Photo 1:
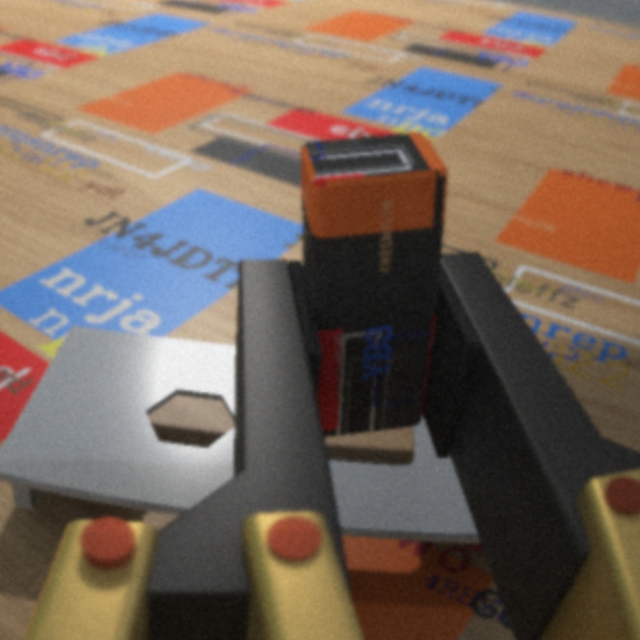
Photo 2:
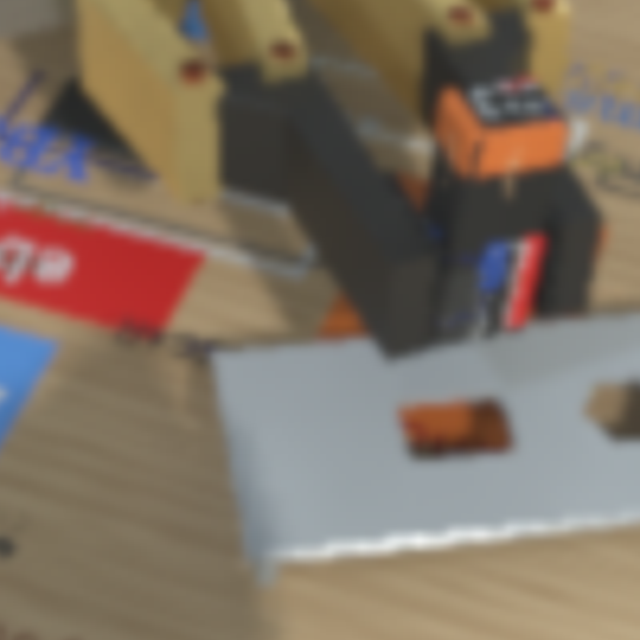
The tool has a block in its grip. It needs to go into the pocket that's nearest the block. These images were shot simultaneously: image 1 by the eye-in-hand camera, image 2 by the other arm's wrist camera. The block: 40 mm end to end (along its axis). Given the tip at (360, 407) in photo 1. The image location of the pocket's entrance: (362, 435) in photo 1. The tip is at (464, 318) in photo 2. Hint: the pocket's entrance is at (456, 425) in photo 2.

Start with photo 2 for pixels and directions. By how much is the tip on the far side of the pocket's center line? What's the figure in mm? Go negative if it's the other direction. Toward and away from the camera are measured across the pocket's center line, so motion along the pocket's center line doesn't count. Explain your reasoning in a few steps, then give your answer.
Photo 2: tip at (464, 318), pocket at (456, 425)
Photo 1: tip at (360, 407), pocket at (362, 435)
Let g be the gap along the axis, d the offset away from photo 2's camera, and s the offset to the right in photo 2
s ≈ -1.0 mm
In photo 2 it looks 16.6 mm out along the axis: 0.66 g + 0.75 d = 16.6
In photo 1 it looks 4.0 mm out along the axis: 0.73 g - 0.67 d + 0.14 s = 4.0
Solving: g = 14.4 mm, d = 9.5 mm
=> 9.5
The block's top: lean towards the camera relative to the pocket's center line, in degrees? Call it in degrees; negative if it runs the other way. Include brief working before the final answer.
If it were straight, the block would be seen about 45° from end-on
It's seen about 49° from end-on
Its top leans 49 - 45 = 4° further from the camera, so its tip points nearer to the camera
=> -4
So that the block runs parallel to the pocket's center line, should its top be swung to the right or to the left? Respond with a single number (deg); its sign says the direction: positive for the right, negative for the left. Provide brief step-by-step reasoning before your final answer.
Tip at (464, 318)
30 mm back along its center line: (494, 164)
If it were straight, that would be at (482, 172)
The difference has a component of 11.0 px to the right
At about 6.95 px/mm, that's 11.0 / 6.95 = 1.6 mm
Its top leans asin(1.6 / 30) = 3° that way, so its tip points to the left
=> -3
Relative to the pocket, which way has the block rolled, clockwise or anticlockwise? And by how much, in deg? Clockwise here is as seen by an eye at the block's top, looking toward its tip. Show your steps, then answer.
Across its tip, its midline runs from (420, 326) to (507, 310)
Matched to the pocket, that would run from (417, 319) to (510, 316)
So it's rolled about 12° anticlockwise
=> anticlockwise, 12°
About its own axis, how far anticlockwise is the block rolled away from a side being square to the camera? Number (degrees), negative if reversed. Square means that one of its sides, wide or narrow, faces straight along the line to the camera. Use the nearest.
32
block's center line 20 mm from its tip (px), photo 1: (367, 297)
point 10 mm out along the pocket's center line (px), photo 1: (370, 390)
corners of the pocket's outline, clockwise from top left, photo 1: (312, 405), (413, 413), (415, 466), (306, 458)
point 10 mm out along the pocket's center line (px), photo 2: (462, 382)
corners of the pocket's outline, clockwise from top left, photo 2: (394, 400), (501, 390), (519, 451), (409, 462)
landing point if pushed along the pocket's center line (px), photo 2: (456, 380)
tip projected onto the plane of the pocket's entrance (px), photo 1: (348, 474)
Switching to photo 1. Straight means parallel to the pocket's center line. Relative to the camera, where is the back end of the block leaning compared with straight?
Toward the camera
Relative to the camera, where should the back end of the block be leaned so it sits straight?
Away from the camera
